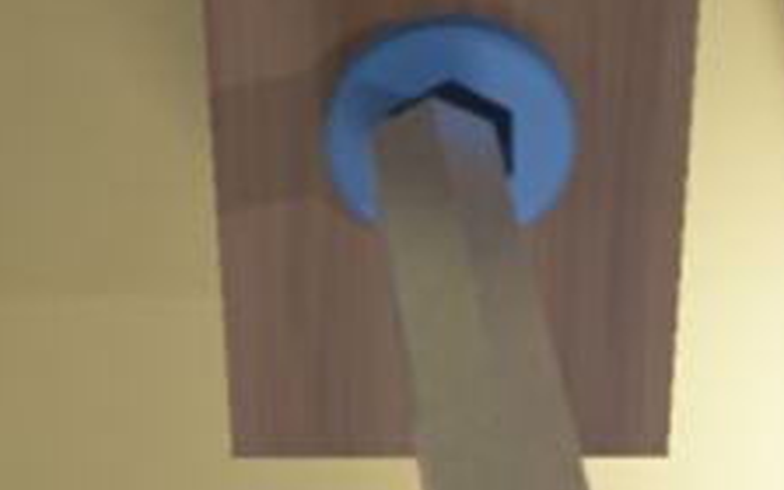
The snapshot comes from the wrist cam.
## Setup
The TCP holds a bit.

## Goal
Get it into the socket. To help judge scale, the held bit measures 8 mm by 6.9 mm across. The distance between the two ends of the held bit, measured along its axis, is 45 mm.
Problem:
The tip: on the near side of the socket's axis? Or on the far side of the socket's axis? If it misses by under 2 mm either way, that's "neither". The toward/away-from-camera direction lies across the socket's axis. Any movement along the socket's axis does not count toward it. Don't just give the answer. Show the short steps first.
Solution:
Tip at (429, 152), socket at (450, 144)
Gap along the axis ≈ 2.1 mm
Pushed straight in, it lands at (429, 134)
Its miss has a component of 9.7 px to the near side
Scale that way ≈ 15.66 px/mm
Offset = 9.7 / 15.66 = 0.6 mm
So: neither

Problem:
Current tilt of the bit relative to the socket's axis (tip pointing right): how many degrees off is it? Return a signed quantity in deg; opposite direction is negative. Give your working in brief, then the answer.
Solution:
Tip at (429, 152)
20 mm back along its center line: (480, 383)
If it were straight, that would be at (426, 345)
The difference has a component of 54.0 px right
At about 20.88 px/mm, that's 54.0 / 20.88 = 2.6 mm
Its back end leans asin(2.6 / 20) = 7° that way, so its tip points left
So: -7

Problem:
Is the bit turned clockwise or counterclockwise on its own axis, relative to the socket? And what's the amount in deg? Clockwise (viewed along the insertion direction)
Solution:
0°

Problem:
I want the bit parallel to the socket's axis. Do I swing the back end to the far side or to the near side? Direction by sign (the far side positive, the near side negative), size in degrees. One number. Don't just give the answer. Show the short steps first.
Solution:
If it were straight, the bit would be seen about 27° from end-on
It's seen about 35° from end-on
Its back end leans 35 - 27 = 8° to the far side, so its tip points to the near side
So: -8
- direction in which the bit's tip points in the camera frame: [-0.13, -0.60, 0.79]
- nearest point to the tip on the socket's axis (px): (450, 161)
